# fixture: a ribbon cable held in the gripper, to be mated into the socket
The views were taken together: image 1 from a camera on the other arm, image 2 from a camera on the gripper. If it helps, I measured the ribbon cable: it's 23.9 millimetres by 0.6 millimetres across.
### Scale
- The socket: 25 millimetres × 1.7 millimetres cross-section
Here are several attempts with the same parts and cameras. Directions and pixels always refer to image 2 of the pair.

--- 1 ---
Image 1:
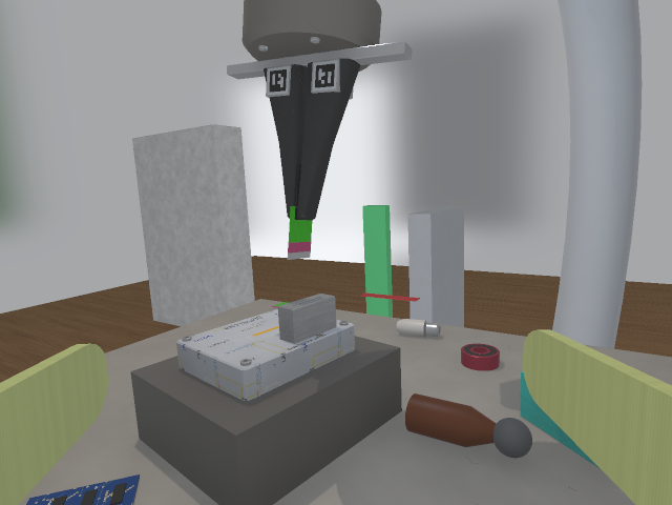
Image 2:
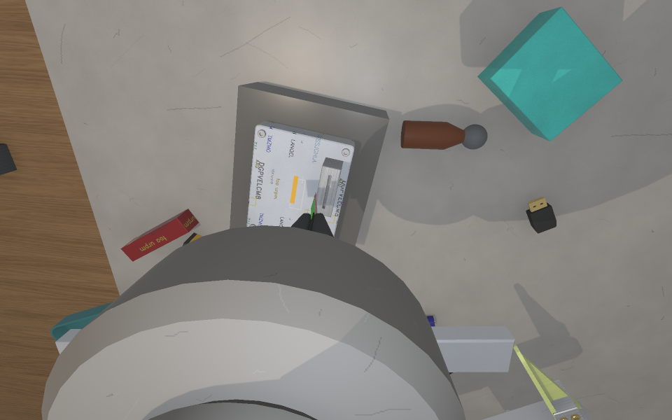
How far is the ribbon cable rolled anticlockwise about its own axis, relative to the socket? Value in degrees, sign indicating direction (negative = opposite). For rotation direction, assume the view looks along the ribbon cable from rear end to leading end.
13

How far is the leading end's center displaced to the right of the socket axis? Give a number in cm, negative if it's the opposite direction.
-0.24

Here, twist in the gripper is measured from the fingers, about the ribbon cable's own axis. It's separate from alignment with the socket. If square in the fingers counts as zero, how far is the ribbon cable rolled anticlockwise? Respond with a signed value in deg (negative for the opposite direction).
0

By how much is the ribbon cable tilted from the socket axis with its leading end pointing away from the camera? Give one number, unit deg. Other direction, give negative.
7

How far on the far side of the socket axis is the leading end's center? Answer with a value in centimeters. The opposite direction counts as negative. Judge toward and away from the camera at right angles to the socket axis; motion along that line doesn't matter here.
0.25

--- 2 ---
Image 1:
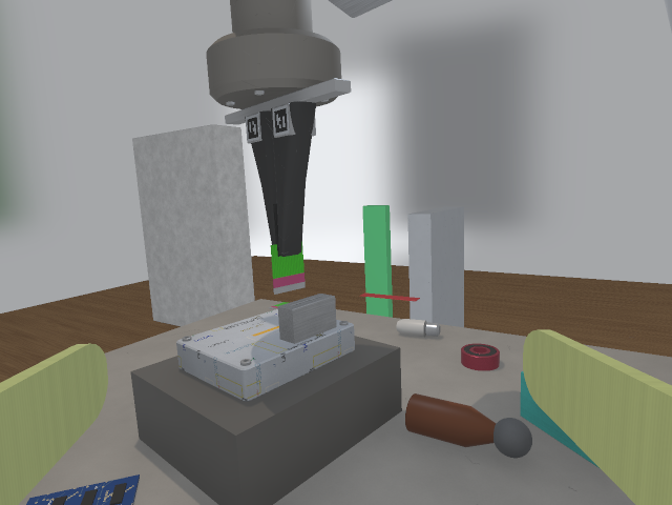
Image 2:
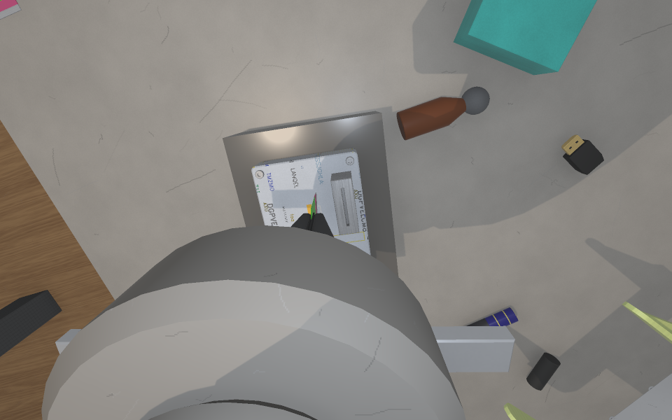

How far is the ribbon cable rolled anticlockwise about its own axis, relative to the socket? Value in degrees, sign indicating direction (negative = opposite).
-7

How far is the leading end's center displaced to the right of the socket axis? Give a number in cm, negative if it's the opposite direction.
-1.73

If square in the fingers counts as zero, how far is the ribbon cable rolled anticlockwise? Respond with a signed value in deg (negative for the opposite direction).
0

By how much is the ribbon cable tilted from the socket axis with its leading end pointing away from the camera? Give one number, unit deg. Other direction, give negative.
0

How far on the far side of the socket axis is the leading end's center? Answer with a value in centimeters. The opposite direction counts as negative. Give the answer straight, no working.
0.30
